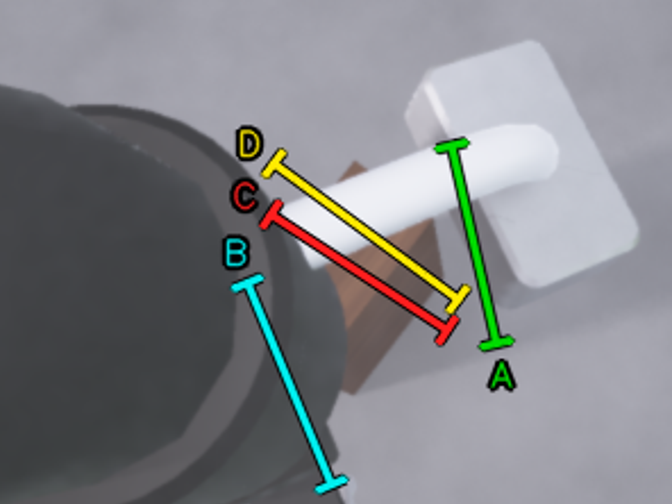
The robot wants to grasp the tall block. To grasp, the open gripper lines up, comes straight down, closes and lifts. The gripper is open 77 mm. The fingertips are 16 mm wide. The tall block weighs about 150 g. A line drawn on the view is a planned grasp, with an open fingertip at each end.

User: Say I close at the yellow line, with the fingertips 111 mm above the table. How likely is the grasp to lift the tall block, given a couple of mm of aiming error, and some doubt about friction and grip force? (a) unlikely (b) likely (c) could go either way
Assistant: b
